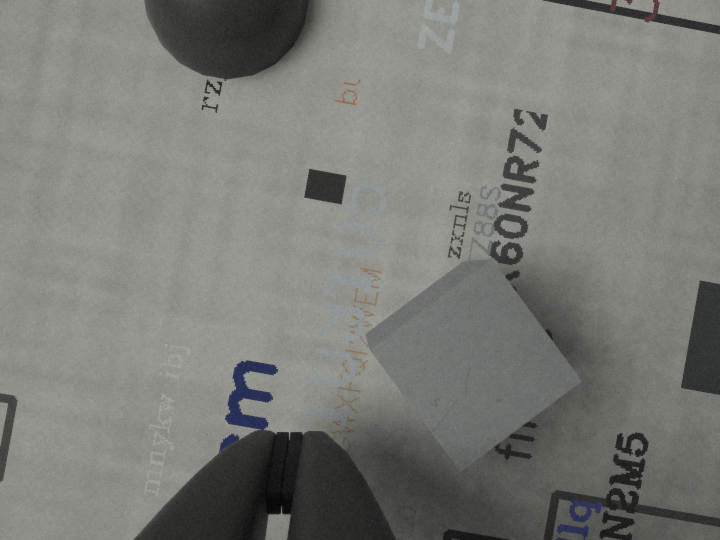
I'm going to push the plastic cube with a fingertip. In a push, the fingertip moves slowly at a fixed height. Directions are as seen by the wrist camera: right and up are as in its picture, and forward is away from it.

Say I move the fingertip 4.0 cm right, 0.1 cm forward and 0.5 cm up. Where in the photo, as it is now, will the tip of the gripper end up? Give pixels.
(504, 413)

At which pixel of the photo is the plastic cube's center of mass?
(461, 355)

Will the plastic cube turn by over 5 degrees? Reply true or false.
true
